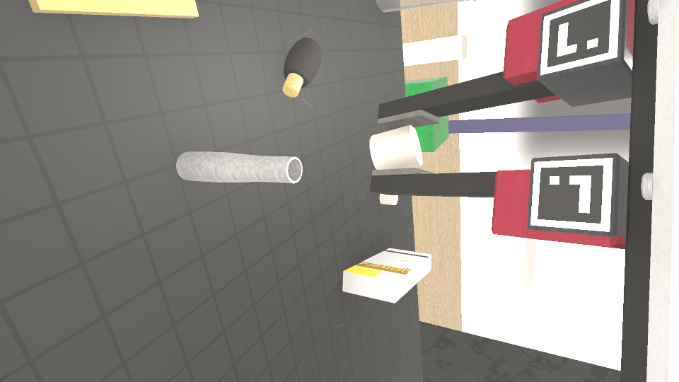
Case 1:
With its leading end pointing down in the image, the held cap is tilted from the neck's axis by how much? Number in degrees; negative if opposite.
14

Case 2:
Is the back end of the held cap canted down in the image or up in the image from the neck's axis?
up

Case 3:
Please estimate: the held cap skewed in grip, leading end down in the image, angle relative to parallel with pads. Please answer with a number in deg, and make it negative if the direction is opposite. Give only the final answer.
16

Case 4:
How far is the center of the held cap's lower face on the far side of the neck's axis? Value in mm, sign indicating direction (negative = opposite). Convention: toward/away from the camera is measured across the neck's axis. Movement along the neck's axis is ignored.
13.7

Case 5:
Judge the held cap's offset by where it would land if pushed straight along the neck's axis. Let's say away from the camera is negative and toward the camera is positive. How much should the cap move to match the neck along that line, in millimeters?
+13.7 mm

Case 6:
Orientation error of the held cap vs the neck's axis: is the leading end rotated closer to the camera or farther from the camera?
closer

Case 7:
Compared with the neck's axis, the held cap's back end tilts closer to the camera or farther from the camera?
farther
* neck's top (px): [294, 170]
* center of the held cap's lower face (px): [376, 155]
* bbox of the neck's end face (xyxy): [286, 156, 302, 183]
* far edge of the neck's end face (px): [302, 170]
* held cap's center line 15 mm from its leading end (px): [412, 146]
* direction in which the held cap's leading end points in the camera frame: [-0.90, 0.20, 0.39]
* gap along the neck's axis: 31.0 mm
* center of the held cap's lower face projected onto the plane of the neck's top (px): [313, 154]
